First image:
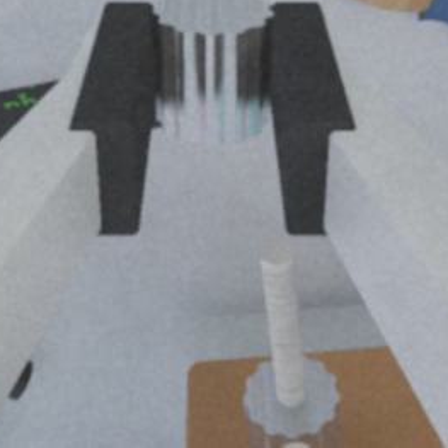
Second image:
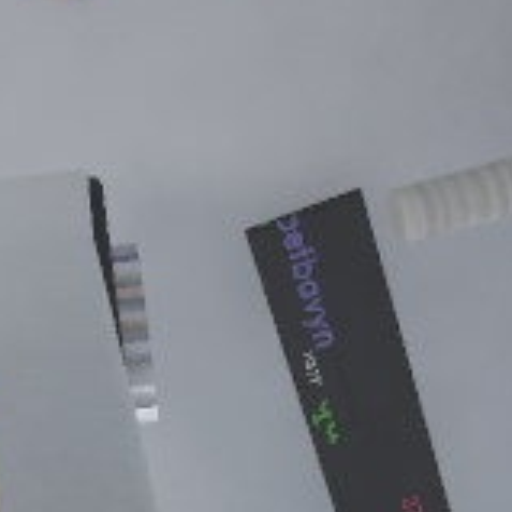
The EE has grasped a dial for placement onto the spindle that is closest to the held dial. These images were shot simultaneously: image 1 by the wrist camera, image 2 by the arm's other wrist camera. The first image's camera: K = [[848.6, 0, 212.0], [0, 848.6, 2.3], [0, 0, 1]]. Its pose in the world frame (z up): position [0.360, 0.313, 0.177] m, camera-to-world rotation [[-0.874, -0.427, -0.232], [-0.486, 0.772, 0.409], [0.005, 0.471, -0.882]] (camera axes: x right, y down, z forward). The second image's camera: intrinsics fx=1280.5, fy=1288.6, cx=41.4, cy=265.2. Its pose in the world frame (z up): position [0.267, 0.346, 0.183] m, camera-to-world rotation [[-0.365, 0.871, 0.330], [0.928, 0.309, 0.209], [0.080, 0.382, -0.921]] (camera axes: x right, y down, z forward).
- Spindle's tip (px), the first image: (276, 253)
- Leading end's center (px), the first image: (213, 115)
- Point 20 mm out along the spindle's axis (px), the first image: (267, 167)
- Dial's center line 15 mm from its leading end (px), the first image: (213, 38)
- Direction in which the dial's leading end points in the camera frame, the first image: [0.00, 0.92, 0.40]
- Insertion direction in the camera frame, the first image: [0.11, 0.88, 0.47]
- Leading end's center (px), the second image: (146, 331)
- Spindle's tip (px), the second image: (396, 216)
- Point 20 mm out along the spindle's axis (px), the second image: (210, 266)
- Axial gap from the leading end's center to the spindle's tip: 0.0278 m
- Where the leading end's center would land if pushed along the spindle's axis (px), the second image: (389, 267)
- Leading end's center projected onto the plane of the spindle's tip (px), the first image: (230, 234)
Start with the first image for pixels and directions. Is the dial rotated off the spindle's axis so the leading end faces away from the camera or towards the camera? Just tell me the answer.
Towards
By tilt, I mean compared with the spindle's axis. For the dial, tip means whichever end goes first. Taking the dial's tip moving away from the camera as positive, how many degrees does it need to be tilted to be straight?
4.4°
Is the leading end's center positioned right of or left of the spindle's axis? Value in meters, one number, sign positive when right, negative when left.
-0.0081
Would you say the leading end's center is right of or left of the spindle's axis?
Left
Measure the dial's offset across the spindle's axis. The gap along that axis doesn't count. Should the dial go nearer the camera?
Yes
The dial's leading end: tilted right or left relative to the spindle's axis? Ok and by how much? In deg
6.7 degrees left
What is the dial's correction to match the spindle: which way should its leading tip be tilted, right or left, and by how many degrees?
Right, 6.7 degrees
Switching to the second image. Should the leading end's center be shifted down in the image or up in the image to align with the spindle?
Up
